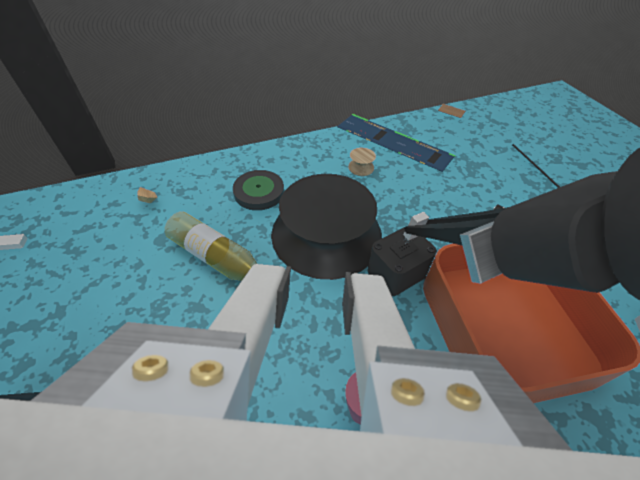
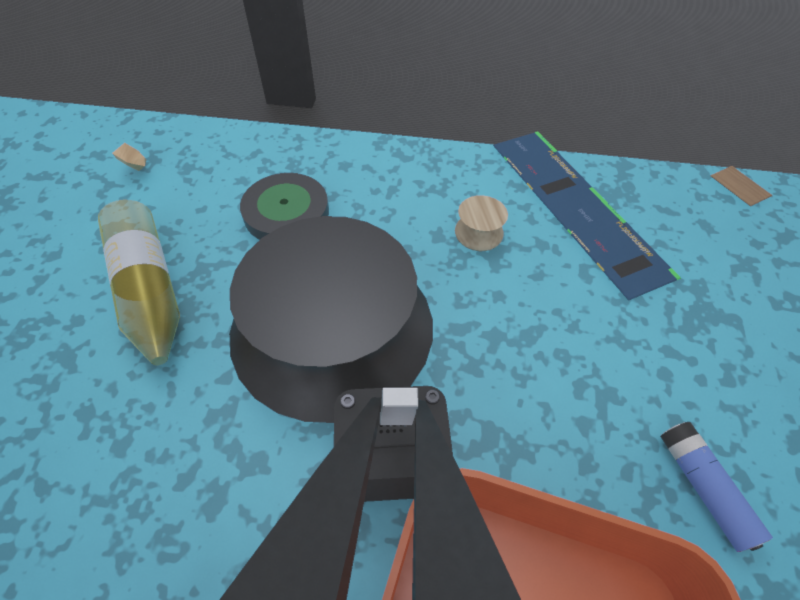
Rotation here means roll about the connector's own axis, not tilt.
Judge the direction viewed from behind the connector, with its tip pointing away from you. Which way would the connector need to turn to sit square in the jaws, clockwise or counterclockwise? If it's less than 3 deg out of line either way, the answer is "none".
clockwise

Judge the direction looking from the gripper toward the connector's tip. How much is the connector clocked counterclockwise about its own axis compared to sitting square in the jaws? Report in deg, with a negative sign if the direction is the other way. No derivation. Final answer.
4.9

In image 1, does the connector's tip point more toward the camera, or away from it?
away

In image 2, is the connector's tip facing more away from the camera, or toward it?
away
